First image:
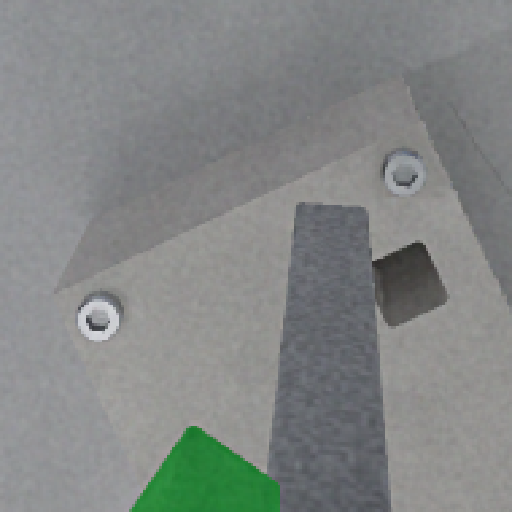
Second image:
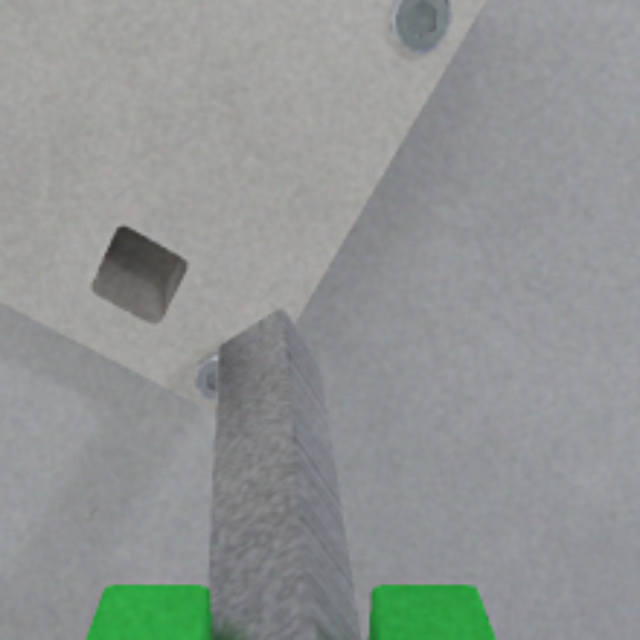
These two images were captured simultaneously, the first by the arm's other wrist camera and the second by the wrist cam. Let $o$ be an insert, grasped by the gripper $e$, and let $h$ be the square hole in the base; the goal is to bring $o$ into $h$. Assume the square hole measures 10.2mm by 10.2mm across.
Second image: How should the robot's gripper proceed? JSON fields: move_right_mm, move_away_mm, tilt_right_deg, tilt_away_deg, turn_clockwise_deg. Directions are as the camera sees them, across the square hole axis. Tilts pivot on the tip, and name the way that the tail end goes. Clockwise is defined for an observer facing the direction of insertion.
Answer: {"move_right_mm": -17.9, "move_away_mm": -0.4, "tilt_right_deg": -2, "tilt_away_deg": 2, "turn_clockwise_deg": -28}
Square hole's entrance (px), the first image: (405, 284)
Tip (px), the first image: (330, 240)
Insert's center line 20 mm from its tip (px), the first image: (328, 320)
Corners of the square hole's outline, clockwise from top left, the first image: (359, 267), (421, 238), (451, 300), (389, 330)
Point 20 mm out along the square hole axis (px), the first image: (424, 360)
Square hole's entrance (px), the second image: (139, 276)
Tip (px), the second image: (269, 359)
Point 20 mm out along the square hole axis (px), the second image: (120, 338)
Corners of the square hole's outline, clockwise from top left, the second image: (119, 221), (191, 262), (158, 328), (88, 291)
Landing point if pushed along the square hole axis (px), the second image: (271, 309)
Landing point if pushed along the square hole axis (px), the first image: (326, 193)
